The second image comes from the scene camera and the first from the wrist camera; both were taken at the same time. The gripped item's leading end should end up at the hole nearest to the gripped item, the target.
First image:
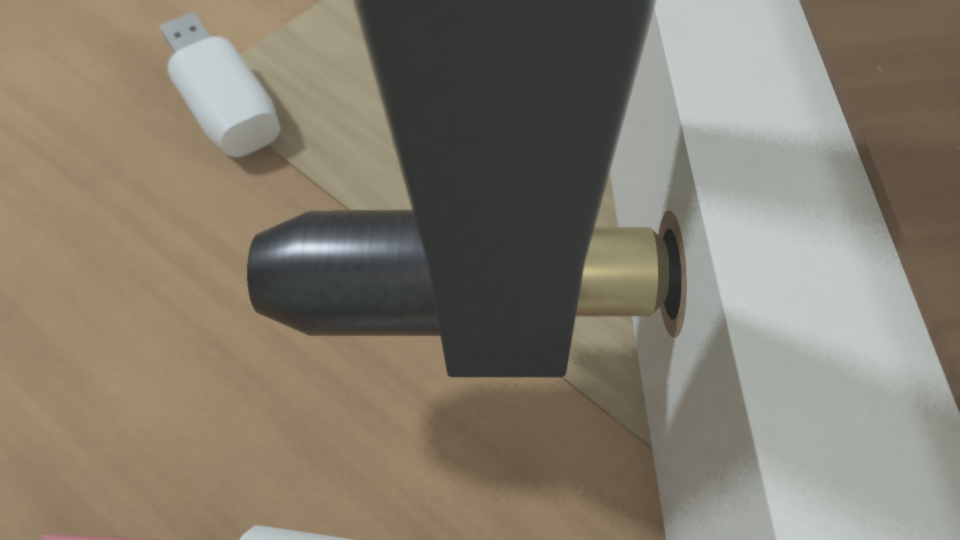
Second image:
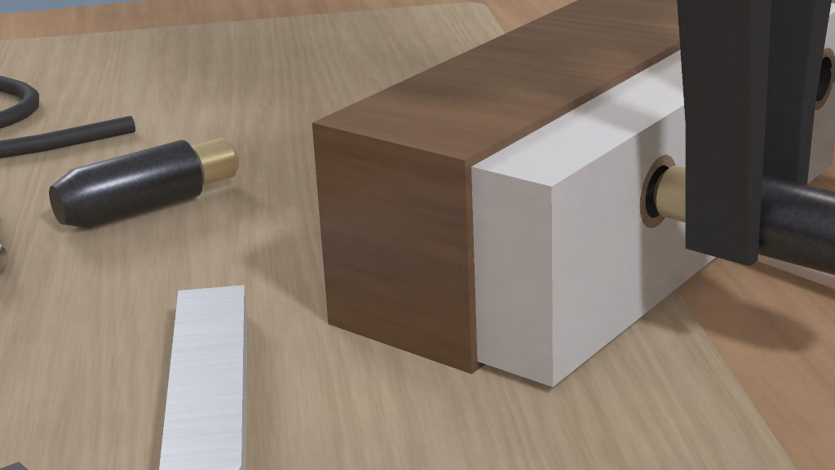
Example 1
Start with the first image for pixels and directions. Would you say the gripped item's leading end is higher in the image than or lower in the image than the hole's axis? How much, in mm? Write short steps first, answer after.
Tip at (662, 271), hole at (670, 274)
Gap along the axis ≈ 1.2 mm
Pushed straight in, it lands at (671, 271)
Its miss has a component of 2.9 px up in the image
Scale that way ≈ 7.51 px/mm
Offset = 2.9 / 7.51 = 0.4 mm
Answer: Higher, 0.4 mm
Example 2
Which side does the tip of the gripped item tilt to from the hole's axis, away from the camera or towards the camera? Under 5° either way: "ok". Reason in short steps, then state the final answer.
Tip at (662, 271)
50 mm back along its center line: (289, 273)
If it were straight, that would be at (287, 286)
The difference has a component of 1.8 px away from the camera
At about 1.94 px/mm, that's 1.8 / 1.94 = 0.9 mm
Its tail end leans asin(0.9 / 50) = 1° that way, so its tip points towards the camera
Answer: ok
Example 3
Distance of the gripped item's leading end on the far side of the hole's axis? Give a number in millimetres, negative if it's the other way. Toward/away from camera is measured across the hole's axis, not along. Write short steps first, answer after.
The first image: tip at (662, 271), hole at (670, 274)
The second image: tip at (663, 189), hole at (658, 191)
Let g be the gap along the axis, d the offset away from the first image's camera, and s the offset downward in the first image
s ≈ -0.4 mm
In the first image it looks 1.0 mm out along the axis: 0.97 g + 0.22 d = 1.0
In the second image it looks -0.7 mm across the axis (down is positive): 0.99 d + 0.11 s = -0.7
Solving: g = 1.2 mm, d = -0.7 mm
Answer: -0.7
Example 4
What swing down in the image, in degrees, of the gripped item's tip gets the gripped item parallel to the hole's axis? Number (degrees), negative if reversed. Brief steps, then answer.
Tip at (662, 271)
50 mm back along its center line: (289, 273)
If it were straight, that would be at (287, 286)
The difference has a component of 13.1 px up in the image
At about 7.44 px/mm, that's 13.1 / 7.44 = 1.8 mm
Its tail end leans asin(1.8 / 50) = 2° that way, so its tip points down in the image
Answer: -2
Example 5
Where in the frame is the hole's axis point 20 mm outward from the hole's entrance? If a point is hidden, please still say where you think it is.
(520, 280)
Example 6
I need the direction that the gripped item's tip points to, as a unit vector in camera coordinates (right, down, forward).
[1.00, -0.01, -0.03]
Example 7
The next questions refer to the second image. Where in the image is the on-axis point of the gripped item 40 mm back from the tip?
(828, 231)
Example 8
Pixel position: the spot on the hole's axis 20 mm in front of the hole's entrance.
(739, 210)
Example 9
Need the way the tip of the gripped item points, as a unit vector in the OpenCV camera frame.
[-0.76, -0.24, 0.60]
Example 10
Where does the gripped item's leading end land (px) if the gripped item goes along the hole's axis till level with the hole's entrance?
(658, 188)
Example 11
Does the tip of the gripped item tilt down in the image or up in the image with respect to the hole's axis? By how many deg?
Up, 1°
